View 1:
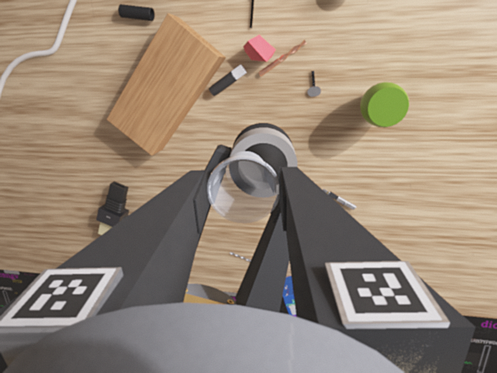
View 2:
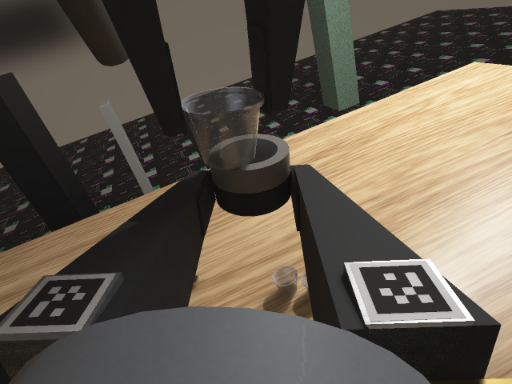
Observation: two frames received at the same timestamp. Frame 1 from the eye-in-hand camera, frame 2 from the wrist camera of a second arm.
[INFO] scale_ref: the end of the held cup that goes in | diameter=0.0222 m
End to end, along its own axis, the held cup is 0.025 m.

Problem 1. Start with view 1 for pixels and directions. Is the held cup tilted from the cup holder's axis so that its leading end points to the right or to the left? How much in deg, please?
1° left
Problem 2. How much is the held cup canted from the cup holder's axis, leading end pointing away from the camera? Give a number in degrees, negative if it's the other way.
0
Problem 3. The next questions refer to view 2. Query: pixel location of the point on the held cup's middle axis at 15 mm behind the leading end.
[225, 124]
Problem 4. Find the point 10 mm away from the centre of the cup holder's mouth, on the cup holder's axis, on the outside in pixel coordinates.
[246, 129]
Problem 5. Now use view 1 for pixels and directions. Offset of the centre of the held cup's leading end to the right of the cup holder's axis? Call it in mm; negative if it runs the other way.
-9
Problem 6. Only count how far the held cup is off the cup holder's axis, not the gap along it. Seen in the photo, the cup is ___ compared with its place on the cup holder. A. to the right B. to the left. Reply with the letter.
B
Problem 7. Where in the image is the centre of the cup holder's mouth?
[262, 166]
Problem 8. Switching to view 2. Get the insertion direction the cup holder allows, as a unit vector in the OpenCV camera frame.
[0.09, 0.84, 0.54]
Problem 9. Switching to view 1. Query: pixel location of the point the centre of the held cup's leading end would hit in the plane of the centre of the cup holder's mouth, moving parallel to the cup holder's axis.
[245, 171]
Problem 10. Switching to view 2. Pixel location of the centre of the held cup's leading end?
[229, 157]
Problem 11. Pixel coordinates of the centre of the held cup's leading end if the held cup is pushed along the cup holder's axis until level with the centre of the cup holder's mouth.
[229, 157]
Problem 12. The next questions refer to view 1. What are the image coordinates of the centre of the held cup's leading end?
[245, 171]
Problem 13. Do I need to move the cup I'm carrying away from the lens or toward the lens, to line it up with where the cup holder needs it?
I need to move it toward the lens.
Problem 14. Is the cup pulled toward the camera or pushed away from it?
pushed
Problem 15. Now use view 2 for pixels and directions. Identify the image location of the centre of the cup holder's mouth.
[248, 150]
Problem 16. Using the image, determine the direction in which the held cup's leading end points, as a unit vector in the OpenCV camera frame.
[0.08, 0.84, 0.54]
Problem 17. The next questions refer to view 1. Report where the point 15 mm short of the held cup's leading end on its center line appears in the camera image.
[244, 182]
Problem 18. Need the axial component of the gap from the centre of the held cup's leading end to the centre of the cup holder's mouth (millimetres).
0
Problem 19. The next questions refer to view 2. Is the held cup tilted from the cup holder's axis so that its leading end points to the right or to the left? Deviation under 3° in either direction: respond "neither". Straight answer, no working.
neither
